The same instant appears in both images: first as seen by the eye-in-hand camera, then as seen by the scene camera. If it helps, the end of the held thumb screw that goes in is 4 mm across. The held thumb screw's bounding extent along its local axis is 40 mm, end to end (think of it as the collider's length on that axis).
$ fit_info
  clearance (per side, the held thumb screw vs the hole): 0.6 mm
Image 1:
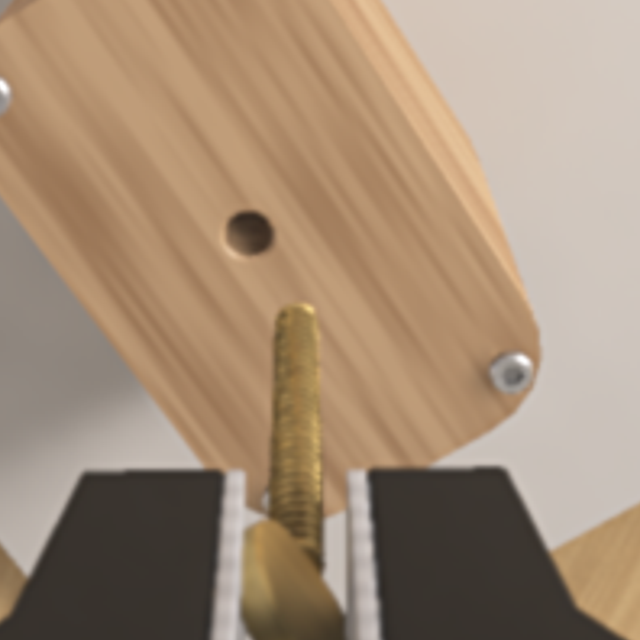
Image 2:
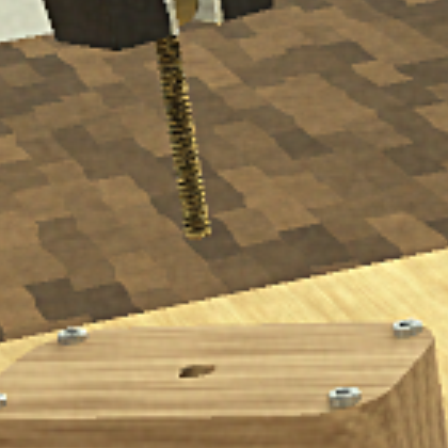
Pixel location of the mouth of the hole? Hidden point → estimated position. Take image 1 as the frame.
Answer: x=248, y=235
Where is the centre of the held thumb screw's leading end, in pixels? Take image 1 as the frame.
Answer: x=296, y=321
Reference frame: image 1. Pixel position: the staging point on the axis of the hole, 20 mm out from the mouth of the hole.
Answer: x=240, y=335
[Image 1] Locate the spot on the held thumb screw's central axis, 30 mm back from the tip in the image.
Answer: x=295, y=549
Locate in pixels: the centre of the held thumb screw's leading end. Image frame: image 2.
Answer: x=198, y=235
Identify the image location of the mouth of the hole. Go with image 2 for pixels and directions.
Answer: x=195, y=370
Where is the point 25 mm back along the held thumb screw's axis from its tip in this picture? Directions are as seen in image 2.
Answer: x=171, y=71
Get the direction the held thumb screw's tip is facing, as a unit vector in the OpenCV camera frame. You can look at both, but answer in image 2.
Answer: [0.12, 0.94, 0.31]
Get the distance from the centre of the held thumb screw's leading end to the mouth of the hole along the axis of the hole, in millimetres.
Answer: 19.7 mm
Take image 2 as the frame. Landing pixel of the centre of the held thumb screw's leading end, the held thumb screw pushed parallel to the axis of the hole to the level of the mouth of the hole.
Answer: x=218, y=359
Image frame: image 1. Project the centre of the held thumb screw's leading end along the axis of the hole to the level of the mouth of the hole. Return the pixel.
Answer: x=296, y=225
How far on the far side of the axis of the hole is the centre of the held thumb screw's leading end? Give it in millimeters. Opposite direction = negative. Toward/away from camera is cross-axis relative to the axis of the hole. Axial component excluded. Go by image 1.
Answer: -1.4
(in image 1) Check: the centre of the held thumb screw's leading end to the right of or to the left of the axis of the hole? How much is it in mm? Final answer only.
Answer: Right, 5.0 mm
